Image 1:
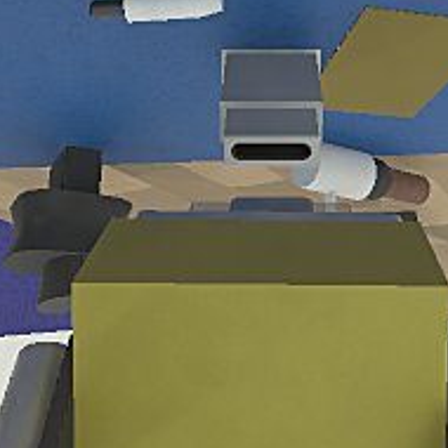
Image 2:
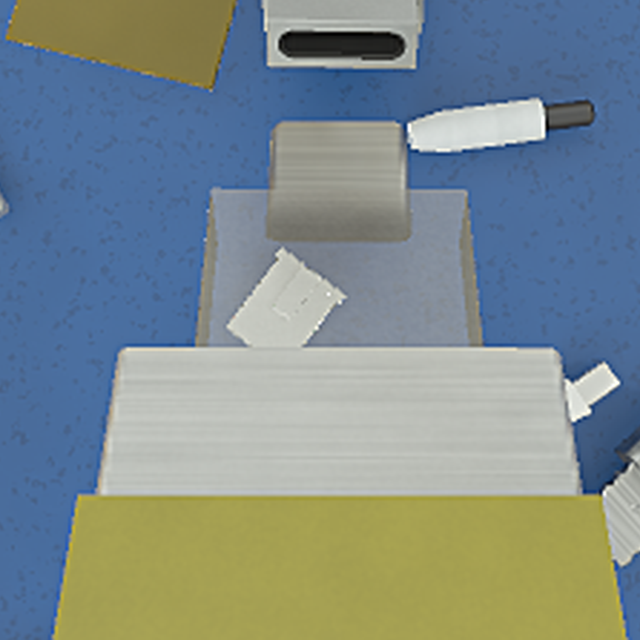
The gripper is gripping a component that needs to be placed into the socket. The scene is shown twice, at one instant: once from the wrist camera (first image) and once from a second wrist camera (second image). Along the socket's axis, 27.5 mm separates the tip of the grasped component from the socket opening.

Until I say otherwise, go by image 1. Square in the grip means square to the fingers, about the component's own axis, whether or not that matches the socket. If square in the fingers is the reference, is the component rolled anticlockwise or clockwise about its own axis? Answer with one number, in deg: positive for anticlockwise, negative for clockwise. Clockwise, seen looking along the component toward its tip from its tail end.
0

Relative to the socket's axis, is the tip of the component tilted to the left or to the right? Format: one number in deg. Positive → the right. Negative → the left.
1

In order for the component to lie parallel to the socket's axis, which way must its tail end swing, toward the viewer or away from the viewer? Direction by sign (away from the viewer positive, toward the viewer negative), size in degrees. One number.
13
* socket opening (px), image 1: [271, 151]
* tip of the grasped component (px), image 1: [271, 204]
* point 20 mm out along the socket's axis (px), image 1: [271, 188]
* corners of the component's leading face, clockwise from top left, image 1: [232, 196], [310, 197], [310, 211], [232, 210]
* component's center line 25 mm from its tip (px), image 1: [269, 239]
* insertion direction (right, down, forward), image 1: [-0.01, -0.32, 0.95]
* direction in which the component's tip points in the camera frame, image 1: [0.00, -0.10, 1.00]
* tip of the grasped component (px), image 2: [338, 129]
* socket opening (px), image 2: [341, 45]
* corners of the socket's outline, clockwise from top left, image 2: [282, 33], [401, 35], [400, 56], [283, 54]
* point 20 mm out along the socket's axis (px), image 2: [339, 104]
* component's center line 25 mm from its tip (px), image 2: [338, 260]
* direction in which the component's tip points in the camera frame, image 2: [-0.01, -0.76, 0.65]
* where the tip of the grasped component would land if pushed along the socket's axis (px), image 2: [341, 45]
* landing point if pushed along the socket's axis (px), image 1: [271, 151]
